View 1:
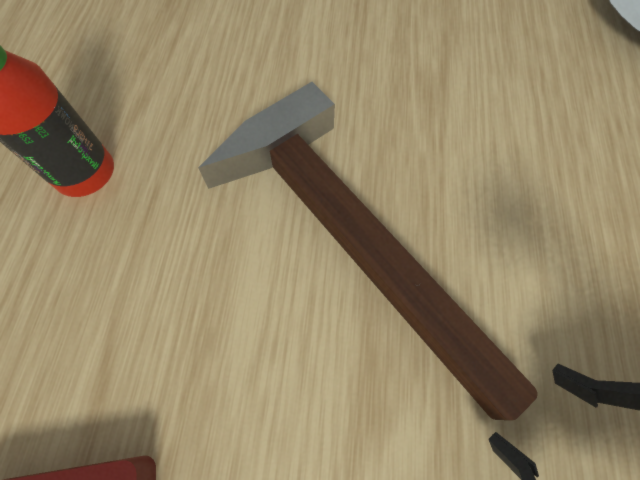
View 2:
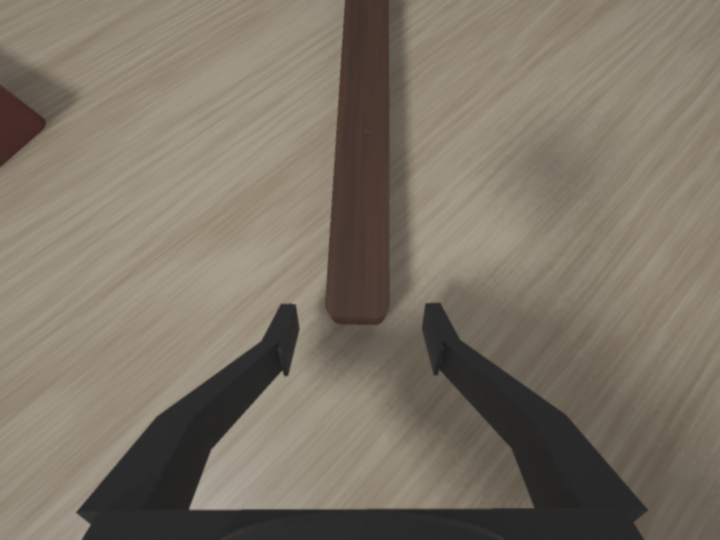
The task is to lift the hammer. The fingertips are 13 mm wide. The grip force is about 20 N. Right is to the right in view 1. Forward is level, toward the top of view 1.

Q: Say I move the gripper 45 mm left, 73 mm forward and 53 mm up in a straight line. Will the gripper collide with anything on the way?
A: No
